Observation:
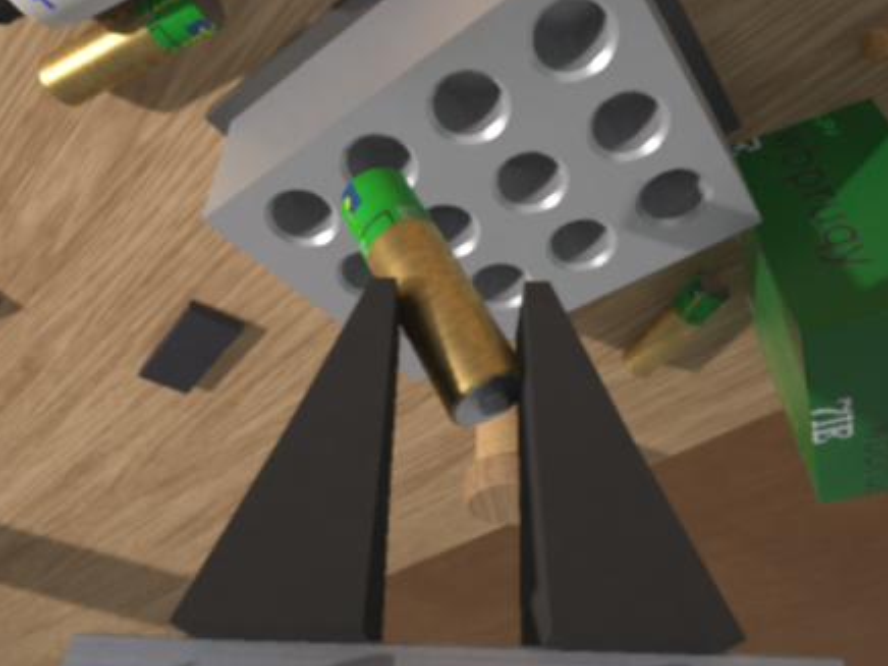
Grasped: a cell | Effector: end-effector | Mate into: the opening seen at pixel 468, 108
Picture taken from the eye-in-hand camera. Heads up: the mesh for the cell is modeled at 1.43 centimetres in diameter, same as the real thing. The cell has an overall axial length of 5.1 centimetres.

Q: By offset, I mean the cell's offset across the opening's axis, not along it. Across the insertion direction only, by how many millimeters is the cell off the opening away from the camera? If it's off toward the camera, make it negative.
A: +2.1 mm

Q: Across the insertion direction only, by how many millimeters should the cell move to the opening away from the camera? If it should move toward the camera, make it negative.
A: -2.1 mm

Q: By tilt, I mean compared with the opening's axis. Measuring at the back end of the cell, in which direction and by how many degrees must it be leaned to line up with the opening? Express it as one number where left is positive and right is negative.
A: +24.2°

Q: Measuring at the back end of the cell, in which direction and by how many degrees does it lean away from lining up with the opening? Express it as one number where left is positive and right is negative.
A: -24.2°

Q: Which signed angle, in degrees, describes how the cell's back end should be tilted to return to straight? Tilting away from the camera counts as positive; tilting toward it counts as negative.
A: -3.9°

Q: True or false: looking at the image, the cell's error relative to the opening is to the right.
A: False
